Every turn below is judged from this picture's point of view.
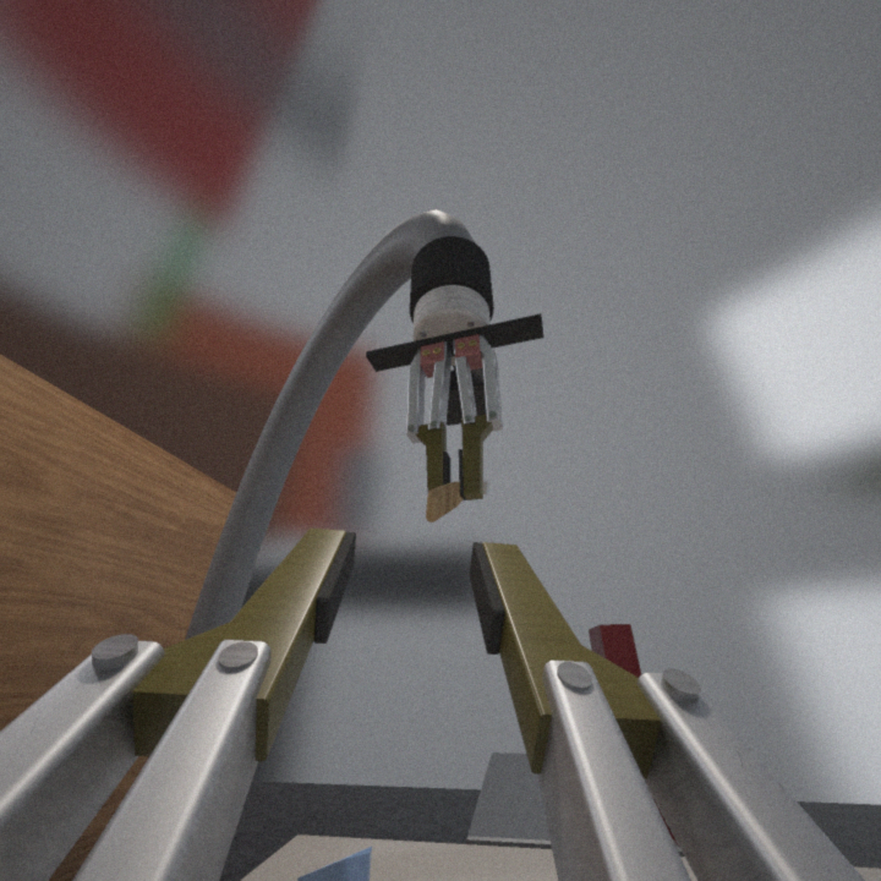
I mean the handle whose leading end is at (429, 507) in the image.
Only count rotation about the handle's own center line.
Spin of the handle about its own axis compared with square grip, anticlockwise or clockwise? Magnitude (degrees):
Clockwise, 13°

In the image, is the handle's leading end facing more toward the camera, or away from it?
Toward
